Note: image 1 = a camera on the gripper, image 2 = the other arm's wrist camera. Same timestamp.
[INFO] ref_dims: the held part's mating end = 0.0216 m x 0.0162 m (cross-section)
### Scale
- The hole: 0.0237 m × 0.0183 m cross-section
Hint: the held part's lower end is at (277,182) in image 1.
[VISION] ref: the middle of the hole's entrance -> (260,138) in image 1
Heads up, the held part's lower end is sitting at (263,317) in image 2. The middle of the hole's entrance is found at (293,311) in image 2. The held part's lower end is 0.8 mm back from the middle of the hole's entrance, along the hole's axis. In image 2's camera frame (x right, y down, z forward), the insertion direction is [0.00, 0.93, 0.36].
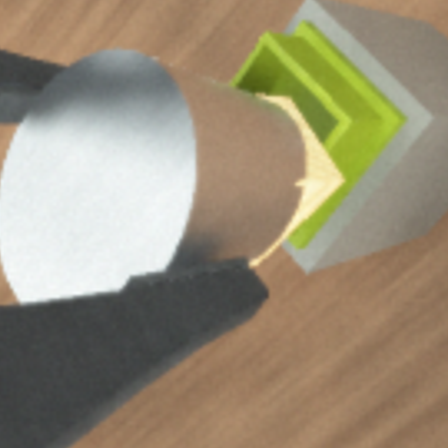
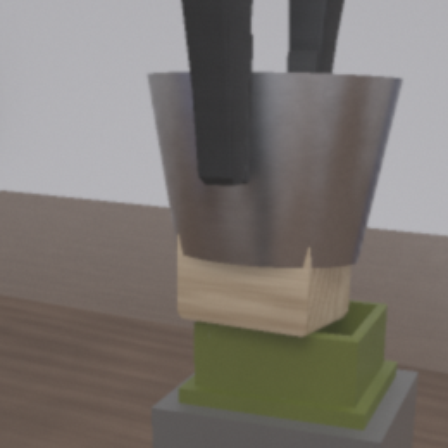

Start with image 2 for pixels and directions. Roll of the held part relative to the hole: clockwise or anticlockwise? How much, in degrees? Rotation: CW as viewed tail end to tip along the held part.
Clockwise, 8°
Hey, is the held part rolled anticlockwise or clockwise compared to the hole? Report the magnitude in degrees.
Clockwise, 8°
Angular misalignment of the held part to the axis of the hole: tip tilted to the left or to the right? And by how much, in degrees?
Left, 1°
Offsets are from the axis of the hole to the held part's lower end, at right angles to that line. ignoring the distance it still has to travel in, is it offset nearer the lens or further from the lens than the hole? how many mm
nearer the lens, 6.1 mm
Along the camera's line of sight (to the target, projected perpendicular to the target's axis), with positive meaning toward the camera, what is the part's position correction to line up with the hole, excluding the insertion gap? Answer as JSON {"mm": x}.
{"mm": -6.1}
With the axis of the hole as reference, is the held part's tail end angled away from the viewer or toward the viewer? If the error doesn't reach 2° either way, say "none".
Away
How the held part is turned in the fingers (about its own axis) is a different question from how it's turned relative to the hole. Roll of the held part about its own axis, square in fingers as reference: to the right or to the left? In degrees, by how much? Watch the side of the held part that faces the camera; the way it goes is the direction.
Left, 8°
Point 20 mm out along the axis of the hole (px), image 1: (170,143)
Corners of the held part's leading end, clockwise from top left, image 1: (292,102), (345,180), (262,260), (215,184)
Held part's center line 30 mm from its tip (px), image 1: (122,190)
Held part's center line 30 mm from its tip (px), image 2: (270,115)
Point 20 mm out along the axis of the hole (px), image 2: (296,186)
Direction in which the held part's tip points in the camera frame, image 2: [-0.03, 0.95, 0.30]
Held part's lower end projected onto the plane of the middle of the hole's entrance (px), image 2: (263,322)
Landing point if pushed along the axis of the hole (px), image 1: (280,182)
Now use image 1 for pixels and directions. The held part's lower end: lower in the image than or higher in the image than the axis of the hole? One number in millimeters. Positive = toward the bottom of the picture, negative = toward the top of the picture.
+7.1
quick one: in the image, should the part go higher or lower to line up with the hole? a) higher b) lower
a
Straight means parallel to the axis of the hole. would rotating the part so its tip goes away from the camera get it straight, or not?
yes
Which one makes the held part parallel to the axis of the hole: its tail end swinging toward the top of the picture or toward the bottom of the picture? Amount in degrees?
Down, 3°
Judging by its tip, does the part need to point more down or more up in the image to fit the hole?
up
